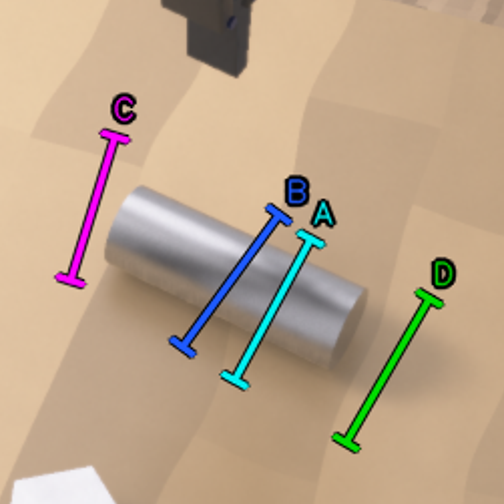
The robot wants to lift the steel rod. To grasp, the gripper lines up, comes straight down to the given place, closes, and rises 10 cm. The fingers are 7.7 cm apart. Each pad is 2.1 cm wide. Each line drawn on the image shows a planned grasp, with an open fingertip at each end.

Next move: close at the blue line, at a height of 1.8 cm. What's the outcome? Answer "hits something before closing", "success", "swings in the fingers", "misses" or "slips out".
success
